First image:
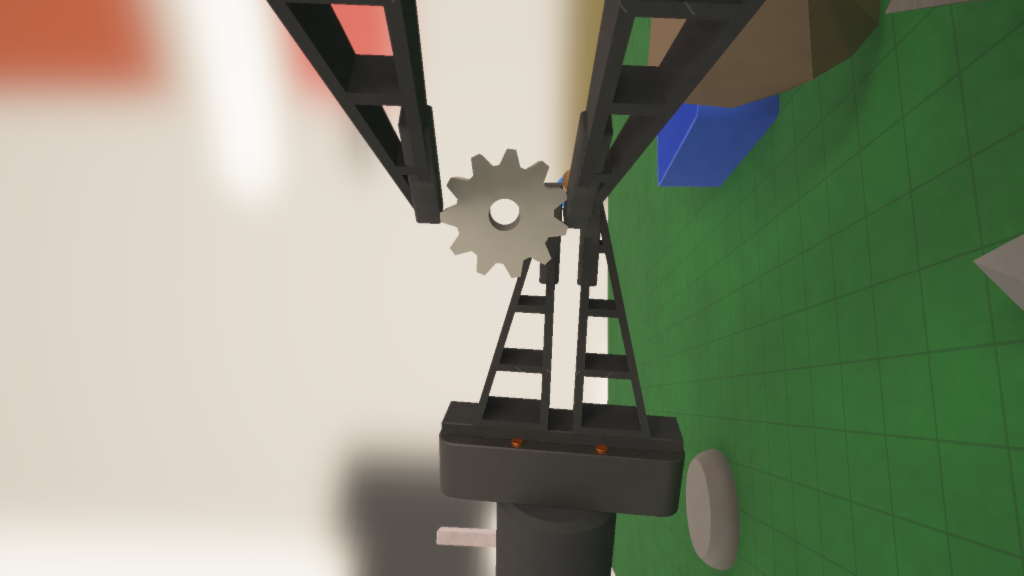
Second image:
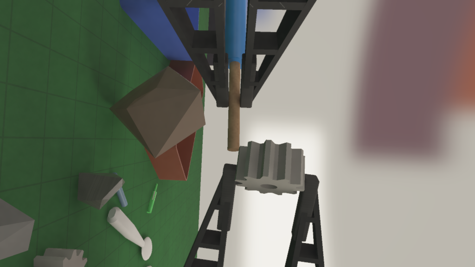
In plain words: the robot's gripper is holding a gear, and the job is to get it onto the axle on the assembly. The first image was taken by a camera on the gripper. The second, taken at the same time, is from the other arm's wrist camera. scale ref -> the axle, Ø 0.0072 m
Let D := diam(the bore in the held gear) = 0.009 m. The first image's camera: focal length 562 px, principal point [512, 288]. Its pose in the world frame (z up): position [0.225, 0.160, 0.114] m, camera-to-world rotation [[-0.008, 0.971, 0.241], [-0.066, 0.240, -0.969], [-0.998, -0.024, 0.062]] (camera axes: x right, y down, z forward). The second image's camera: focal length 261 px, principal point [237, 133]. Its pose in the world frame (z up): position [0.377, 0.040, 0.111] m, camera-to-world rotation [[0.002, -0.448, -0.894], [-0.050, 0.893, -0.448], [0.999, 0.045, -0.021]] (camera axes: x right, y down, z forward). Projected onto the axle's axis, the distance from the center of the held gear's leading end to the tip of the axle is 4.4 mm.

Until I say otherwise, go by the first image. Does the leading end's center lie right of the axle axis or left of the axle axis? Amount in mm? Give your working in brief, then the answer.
Leading end at [504, 210], axle at [573, 180]
Gap along the axis ≈ 4.4 mm
Pushed straight on, it lands at [506, 210]
Its miss has a component of 67.0 px left
Scale that way ≈ 3.16 px/mm
Offset = 67.0 / 3.16 = 21.2 mm
Answer: Left, 21.2 mm
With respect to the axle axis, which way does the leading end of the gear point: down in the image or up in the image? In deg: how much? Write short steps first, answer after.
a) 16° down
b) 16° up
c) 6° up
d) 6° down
Leading end at [504, 210]
10 mm back along its center line: [504, 212]
If it were straight, that would be at [500, 209]
The difference has a component of 3.4 px down in the image
At about 3.43 px/mm, that's 3.4 / 3.43 = 1.0 mm
Its rear end leans asin(1.0 / 10) = 6° that way, so its leading end points up in the image
Answer: c
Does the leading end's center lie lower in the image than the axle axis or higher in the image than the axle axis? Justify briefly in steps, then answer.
Leading end at [504, 210], axle at [573, 180]
Gap along the axis ≈ 4.4 mm
Pushed straight on, it lands at [506, 210]
Its miss has a component of 29.6 px down in the image
Scale that way ≈ 3.2 px/mm
Offset = 29.6 / 3.2 = 9.2 mm
Answer: Lower
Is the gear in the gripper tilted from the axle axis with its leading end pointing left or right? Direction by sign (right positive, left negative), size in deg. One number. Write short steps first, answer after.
Leading end at [504, 210]
10 mm back along its center line: [504, 212]
If it were straight, that would be at [500, 209]
The difference has a component of 3.9 px right
At about 3.38 px/mm, that's 3.9 / 3.38 = 1.2 mm
Its rear end leans asin(1.2 / 10) = 7° that way, so its leading end points left
Answer: -7
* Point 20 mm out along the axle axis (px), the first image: [573, 175]
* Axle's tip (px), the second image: [233, 149]
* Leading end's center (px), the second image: [271, 153]
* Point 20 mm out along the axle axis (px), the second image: [232, 184]
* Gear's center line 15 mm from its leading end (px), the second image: [269, 179]
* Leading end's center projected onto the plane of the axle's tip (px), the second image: [271, 145]
